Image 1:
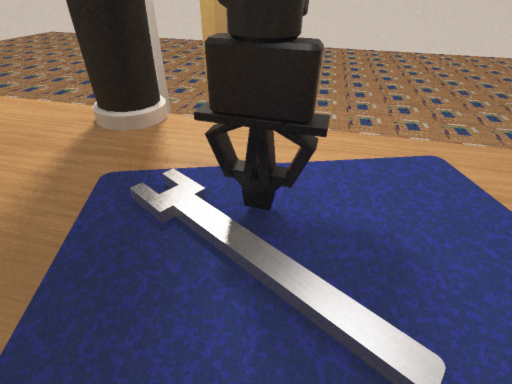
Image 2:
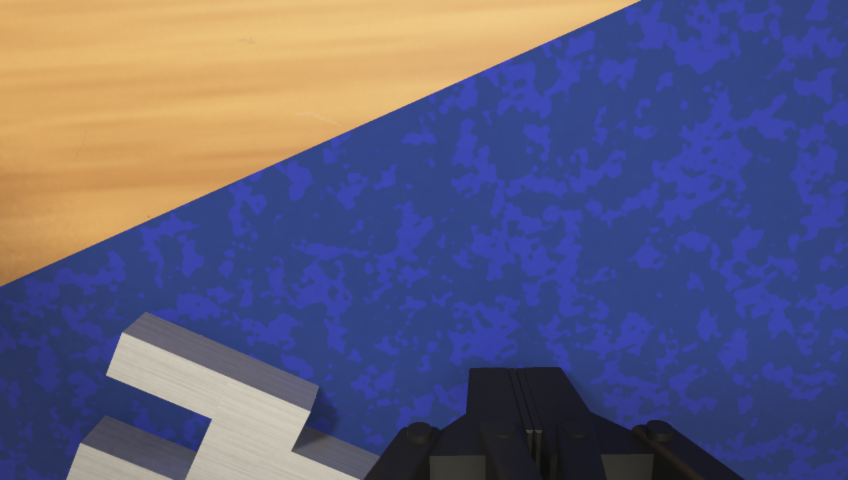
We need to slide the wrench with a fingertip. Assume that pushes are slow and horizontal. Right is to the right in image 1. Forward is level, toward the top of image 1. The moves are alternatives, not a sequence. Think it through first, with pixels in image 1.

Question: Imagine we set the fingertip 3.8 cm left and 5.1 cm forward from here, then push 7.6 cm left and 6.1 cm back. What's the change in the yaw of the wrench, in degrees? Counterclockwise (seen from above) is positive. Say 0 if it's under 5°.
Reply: Center of mass: (238, 243)
Path: (218, 168) to (112, 208)
Looking along the push, its line passes 8.9 cm right of the center of mass.
Pushing on the right turns it counterclockwise.
Answer: 27

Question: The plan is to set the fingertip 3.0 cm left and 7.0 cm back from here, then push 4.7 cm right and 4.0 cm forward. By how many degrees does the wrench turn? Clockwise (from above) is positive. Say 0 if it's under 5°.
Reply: Center of mass: (238, 243)
Path: (210, 274) to (282, 229)
Looking along the push, its line passes 1.0 cm right of the center of mass.
Pushing on the right turns it counterclockwise.
Answer: -26

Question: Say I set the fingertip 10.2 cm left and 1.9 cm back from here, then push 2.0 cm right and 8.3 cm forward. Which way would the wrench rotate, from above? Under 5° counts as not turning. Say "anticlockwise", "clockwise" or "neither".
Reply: Center of mass: (238, 243)
Path: (123, 216) to (174, 160)
Looking along the push, its line passes 9.1 cm left of the center of mass.
Pushing on the left turns it clockwise.
Answer: clockwise

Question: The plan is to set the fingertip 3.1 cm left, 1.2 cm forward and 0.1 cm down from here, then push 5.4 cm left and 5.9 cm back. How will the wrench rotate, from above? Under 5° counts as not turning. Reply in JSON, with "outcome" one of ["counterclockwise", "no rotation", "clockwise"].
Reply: Center of mass: (238, 243)
Path: (222, 193) to (134, 244)
Looking along the push, its line passes 5.0 cm right of the center of mass.
Pushing on the right turns it counterclockwise.
Answer: {"outcome": "counterclockwise"}

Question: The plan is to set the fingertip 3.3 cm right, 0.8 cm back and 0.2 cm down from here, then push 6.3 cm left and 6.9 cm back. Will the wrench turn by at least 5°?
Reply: Center of mass: (238, 243)
Path: (301, 211) to (210, 284)
Looking along the push, its line passes 1.1 cm left of the center of mass.
Pushing on the left turns it clockwise.
Answer: Yes

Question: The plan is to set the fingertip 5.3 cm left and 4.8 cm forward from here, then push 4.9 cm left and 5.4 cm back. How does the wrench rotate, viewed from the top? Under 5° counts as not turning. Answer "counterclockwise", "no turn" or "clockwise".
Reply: Center of mass: (238, 243)
Path: (201, 169) to (128, 205)
Looking along the push, its line passes 9.1 cm right of the center of mass.
Pushing on the right turns it counterclockwise.
Answer: counterclockwise
